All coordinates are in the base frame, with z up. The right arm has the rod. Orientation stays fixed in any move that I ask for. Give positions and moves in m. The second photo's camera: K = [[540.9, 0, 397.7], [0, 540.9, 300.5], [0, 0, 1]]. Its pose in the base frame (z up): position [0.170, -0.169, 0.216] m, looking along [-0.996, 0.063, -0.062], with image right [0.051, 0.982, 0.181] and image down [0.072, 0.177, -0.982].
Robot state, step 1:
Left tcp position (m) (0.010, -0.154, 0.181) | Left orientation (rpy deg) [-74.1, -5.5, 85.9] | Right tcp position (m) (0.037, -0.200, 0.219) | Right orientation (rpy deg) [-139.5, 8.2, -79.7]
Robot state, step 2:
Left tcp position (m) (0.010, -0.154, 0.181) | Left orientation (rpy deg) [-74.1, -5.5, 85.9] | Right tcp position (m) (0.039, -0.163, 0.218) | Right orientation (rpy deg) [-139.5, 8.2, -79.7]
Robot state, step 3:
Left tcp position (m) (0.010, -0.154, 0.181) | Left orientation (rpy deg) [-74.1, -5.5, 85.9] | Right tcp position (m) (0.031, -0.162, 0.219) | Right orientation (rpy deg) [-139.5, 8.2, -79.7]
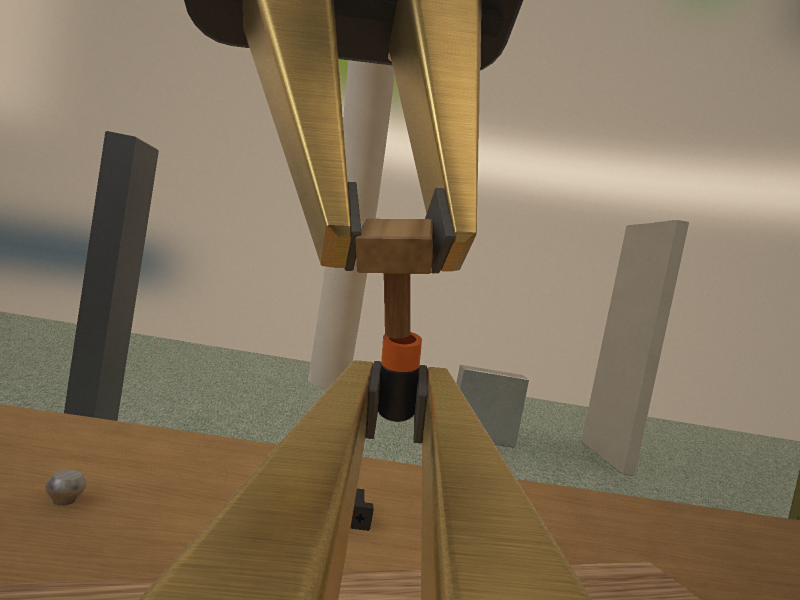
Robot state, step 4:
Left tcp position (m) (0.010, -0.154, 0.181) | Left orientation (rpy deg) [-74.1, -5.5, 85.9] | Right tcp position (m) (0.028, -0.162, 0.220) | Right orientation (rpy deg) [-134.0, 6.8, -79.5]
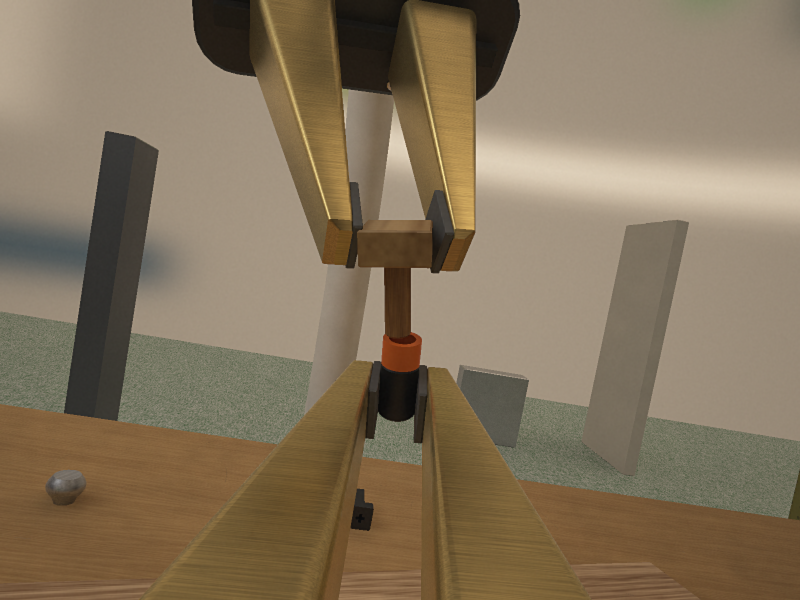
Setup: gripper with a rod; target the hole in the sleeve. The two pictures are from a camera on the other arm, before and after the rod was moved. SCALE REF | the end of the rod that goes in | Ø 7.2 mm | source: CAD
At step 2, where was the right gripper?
(0.039, -0.163, 0.218)
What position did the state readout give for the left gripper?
(0.010, -0.154, 0.181)
